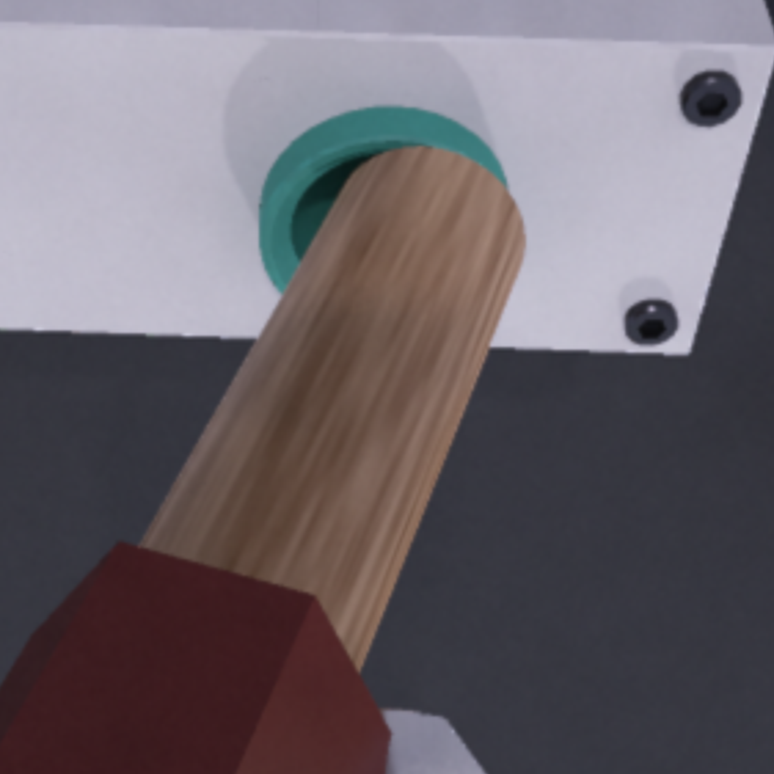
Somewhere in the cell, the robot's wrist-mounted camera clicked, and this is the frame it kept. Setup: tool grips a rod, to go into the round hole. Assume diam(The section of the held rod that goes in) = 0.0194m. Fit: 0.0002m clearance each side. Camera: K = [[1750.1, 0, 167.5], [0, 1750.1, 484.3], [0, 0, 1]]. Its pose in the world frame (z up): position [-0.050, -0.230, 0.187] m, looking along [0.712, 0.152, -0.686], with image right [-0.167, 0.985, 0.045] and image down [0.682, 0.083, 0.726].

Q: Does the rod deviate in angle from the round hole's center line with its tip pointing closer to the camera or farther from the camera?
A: Farther
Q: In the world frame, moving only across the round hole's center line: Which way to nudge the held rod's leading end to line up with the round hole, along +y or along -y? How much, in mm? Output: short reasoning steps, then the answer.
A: Move right ≈ -5.1 mm, along [-0.31, 0.95, 0.10]
Move farther from the camera ≈ 4.6 mm, along [0.95, 0.31, 0.01]
y: -5.1 × 0.95 + 4.6 × 0.31 = -3.4 mm
Answer: -y, 3.4 mm
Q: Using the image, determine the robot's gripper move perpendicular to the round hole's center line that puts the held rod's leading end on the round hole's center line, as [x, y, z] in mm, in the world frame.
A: [6.0, -3.3, -0.4]
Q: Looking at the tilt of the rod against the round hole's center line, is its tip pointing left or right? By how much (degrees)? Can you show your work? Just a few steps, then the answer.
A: Tip at [433, 223]
50 mm back along its center line: [280, 541]
If it were straight, that would be at [464, 609]
The difference has a component of 177.8 px left
At about 12.48 px/mm, that's 177.8 / 12.48 = 14.2 mm
Its back end leans asin(14.2 / 50) = 16° that way, so its tip points right
Answer: Right, 16°
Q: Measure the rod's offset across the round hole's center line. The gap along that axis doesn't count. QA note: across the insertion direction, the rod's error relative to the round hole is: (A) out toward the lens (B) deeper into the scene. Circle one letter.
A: A
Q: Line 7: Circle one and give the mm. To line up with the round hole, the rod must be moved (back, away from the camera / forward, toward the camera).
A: Back, away from the camera, 4.6 mm
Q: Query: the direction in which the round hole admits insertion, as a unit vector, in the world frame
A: [-0.02, 0.10, -0.99]
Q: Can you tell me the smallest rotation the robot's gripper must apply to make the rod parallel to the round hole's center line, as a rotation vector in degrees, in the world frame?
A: [-18, 2, 1]
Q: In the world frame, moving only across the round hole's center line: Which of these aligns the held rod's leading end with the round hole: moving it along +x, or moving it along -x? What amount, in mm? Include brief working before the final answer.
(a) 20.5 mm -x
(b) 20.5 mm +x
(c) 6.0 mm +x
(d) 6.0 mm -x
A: Move right ≈ -5.1 mm, along [-0.31, 0.95, 0.10]
Move farther from the camera ≈ 4.6 mm, along [0.95, 0.31, 0.01]
x: -5.1 × -0.31 + 4.6 × 0.95 = 6.0 mm
Answer: c
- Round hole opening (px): [385, 242]
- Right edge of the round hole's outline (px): [480, 234]
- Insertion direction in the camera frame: [0.06, -0.73, 0.69]
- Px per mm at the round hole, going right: 9.7
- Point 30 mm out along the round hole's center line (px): [394, 447]
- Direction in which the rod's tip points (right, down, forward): [0.35, -0.62, 0.70]
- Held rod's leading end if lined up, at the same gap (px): [386, 263]
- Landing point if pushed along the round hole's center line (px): [432, 202]
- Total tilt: 18°
